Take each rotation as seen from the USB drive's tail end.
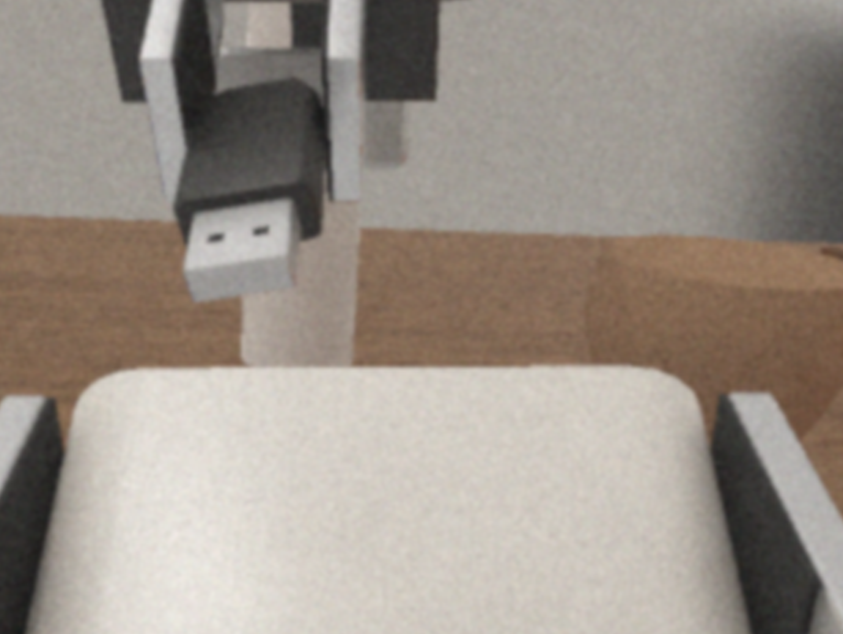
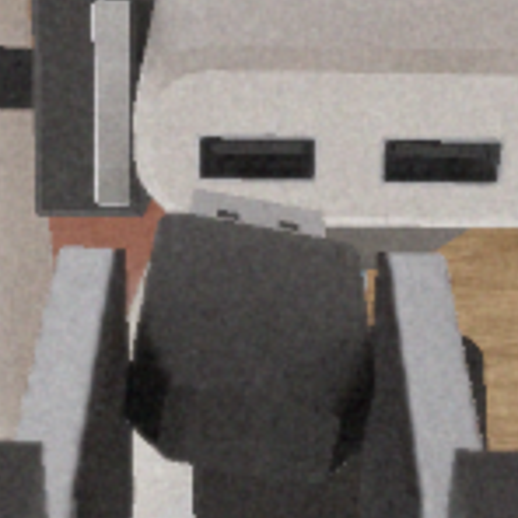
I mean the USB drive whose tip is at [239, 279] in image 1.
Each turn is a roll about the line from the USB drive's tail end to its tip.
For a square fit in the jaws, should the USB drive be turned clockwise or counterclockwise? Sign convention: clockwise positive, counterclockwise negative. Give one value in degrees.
-10
